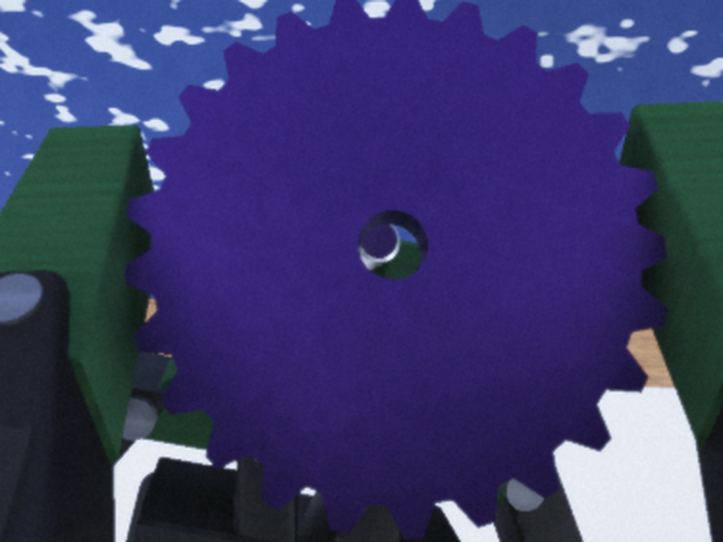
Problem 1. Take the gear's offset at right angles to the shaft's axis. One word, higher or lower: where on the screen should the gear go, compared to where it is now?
higher
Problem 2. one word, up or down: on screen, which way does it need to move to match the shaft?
up
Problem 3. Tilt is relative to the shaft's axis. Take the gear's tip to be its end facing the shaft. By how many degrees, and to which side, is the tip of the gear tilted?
9° to the right
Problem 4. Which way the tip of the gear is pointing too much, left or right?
It points too much to the right.
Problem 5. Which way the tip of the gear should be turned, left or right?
It should be turned to the left.
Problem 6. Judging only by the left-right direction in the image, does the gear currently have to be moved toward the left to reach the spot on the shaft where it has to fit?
No
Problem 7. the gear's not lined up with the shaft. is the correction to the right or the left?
to the right
